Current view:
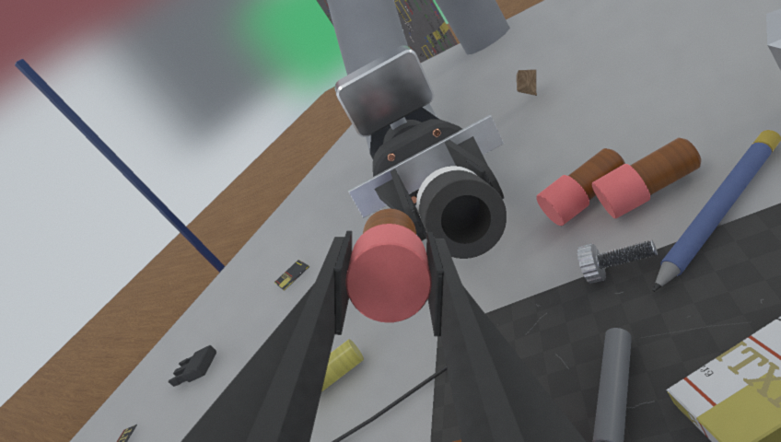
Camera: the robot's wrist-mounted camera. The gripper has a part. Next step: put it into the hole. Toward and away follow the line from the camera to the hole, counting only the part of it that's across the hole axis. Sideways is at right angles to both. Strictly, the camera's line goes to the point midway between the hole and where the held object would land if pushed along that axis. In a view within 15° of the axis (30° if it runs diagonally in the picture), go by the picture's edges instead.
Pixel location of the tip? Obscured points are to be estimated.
(389, 233)
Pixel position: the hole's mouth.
(466, 219)
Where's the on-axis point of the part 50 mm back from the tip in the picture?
(388, 282)
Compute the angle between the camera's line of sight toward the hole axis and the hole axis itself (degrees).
18°
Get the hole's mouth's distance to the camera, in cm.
20.1 cm
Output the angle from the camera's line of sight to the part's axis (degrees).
16°
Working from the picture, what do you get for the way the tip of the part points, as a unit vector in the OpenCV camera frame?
[0.00, -0.25, 0.97]
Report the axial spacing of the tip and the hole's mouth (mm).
11 mm
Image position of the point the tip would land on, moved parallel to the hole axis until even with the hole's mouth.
(388, 225)
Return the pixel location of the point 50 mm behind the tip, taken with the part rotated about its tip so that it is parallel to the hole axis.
(397, 282)
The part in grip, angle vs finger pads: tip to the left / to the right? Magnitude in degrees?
0°
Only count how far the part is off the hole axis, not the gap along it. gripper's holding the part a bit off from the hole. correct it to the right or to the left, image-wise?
to the right
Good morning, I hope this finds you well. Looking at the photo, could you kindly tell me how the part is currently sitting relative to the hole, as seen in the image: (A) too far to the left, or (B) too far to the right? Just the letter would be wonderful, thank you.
A
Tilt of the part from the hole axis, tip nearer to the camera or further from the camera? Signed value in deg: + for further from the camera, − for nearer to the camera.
1
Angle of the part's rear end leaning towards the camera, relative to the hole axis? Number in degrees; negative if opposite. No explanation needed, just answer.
1
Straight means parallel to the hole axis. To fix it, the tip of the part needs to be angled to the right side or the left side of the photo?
It needs to be angled to the left side.
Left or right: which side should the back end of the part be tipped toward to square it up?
Right
